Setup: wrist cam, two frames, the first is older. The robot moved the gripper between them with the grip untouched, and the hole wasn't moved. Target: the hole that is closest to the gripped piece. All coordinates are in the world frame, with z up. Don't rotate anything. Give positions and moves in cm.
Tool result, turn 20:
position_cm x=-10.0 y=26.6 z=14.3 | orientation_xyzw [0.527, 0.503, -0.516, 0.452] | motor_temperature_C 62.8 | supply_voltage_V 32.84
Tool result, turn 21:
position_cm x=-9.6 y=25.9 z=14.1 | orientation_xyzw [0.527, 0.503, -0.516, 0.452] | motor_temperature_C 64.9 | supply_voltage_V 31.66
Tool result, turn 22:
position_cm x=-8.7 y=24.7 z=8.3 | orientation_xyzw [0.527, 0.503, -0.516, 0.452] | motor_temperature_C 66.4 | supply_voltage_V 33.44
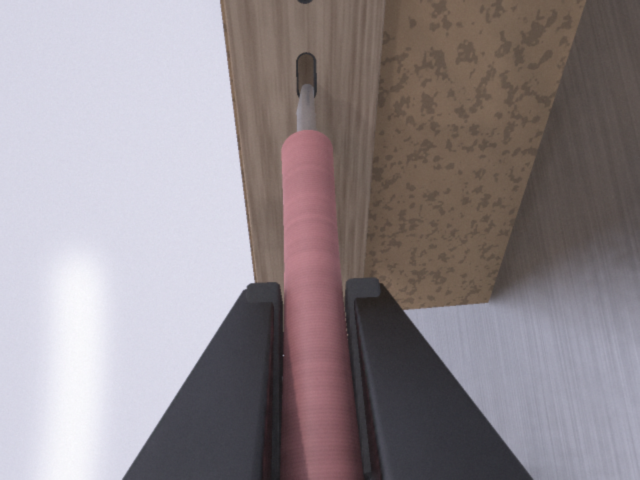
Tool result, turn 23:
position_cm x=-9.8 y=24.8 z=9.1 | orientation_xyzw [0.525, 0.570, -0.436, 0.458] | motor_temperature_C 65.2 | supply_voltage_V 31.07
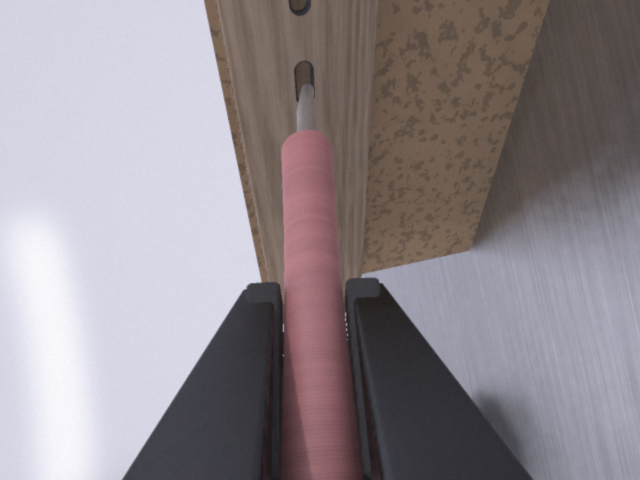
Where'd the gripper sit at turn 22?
x=-8.7 y=24.7 z=8.3
